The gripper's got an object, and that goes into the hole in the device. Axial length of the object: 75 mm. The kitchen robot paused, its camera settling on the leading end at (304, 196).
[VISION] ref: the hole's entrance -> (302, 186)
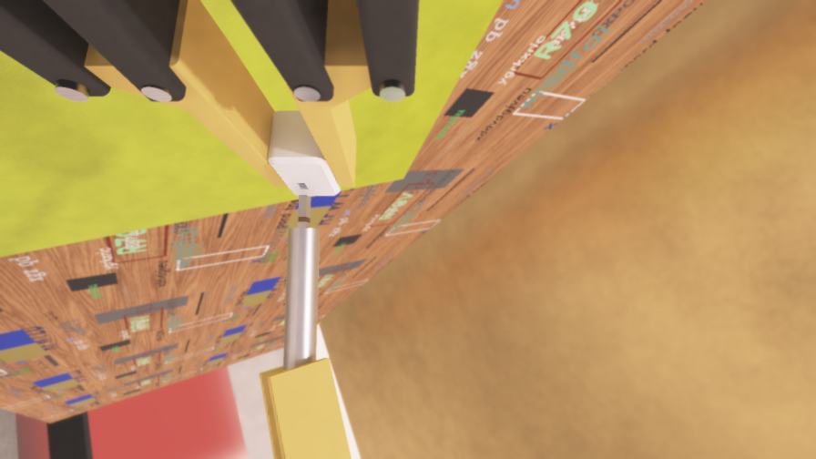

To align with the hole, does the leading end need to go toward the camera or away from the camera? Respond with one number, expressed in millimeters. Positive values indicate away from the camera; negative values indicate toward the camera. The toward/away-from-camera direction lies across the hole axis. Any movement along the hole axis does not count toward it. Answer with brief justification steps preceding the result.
Leading end at (304, 196), hole at (302, 186)
Gap along the axis ≈ 1.8 mm
Pushed straight in, it lands at (305, 191)
Its miss has a component of 4.5 px away from the camera
Scale that way ≈ 1.16 px/mm
Offset = 4.5 / 1.16 = 3.9 mm
Answer: -3.9

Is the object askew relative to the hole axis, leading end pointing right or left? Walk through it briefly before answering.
Leading end at (304, 196)
50 mm back along its center line: (300, 353)
If it were straight, that would be at (291, 358)
The difference has a component of 8.9 px right
At about 3.46 px/mm, that's 8.9 / 3.46 = 2.6 mm
Its tail end leans asin(2.6 / 50) = 3° that way, so its leading end points left
Answer: Left

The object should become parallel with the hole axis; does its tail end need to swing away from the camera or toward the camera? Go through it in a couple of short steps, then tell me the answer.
If it were straight, the object would be seen about 69° from end-on
It's seen about 81° from end-on
Its tail end leans 81 - 69 = 12° away from the camera, so its leading end points toward the camera
Answer: Toward

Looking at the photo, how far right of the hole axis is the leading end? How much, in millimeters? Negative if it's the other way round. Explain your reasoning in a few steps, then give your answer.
Leading end at (304, 196), hole at (302, 186)
Gap along the axis ≈ 1.8 mm
Pushed straight in, it lands at (305, 191)
Its miss has a component of 3.7 px right
Scale that way ≈ 3.24 px/mm
Offset = 3.7 / 3.24 = 1.1 mm
Answer: 1.1

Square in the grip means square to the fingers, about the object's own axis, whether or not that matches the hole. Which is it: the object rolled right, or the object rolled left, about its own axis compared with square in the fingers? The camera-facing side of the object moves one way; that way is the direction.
Left

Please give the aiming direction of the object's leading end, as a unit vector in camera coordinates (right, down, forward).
[0.01, -1.00, 0.08]

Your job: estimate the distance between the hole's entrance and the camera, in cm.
12.3 cm

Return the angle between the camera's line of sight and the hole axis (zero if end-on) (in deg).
68
